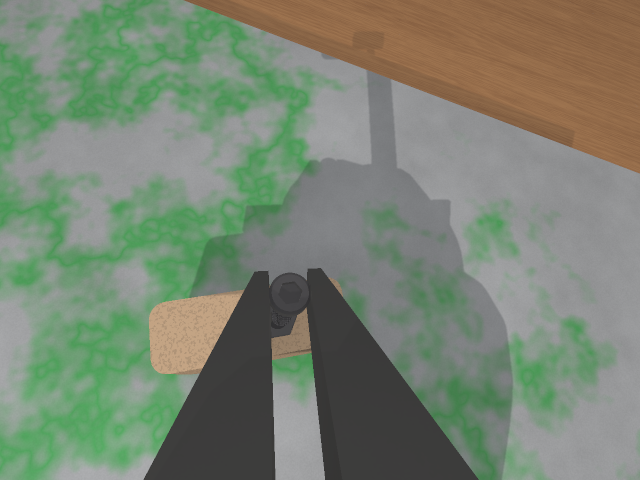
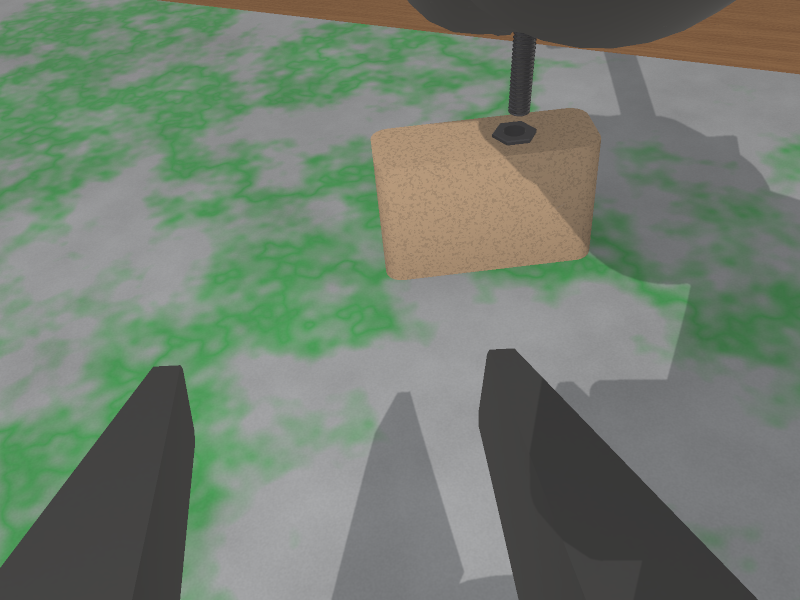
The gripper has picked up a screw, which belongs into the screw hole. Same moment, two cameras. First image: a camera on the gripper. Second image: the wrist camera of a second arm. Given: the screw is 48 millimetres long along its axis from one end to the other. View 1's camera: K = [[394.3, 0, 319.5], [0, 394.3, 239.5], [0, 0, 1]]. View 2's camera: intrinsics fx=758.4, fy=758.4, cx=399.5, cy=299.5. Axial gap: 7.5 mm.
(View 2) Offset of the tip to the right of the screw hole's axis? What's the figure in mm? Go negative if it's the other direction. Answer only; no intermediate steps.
1.4
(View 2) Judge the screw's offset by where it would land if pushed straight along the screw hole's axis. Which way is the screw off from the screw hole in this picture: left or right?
right
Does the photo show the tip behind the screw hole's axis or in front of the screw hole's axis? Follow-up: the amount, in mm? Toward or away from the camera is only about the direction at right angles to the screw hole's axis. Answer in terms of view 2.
0.2 mm behind
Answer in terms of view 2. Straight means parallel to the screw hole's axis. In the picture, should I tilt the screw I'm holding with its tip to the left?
No
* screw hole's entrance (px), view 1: (277, 319)
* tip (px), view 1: (281, 316)
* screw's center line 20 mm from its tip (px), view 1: (284, 308)
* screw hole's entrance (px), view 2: (514, 130)
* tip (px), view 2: (518, 111)
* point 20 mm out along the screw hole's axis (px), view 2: (515, 78)
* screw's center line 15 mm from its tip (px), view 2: (522, 71)
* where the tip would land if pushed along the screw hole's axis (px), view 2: (518, 130)
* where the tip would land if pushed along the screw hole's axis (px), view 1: (281, 318)
